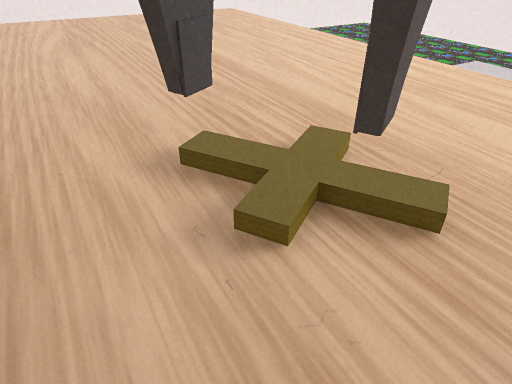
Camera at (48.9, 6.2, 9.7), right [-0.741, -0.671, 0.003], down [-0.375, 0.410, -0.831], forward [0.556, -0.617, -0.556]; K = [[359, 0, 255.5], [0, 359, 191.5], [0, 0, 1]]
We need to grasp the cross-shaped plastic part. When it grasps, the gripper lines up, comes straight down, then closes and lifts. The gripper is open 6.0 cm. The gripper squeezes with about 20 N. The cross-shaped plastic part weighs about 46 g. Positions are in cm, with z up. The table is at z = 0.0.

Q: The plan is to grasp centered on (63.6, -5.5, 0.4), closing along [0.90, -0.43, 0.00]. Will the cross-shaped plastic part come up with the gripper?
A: No
